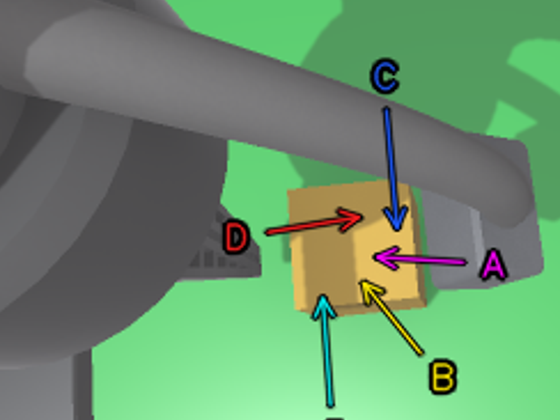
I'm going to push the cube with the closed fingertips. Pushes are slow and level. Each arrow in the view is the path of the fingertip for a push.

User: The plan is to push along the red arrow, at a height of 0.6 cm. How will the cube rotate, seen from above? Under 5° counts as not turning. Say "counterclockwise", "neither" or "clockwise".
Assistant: clockwise
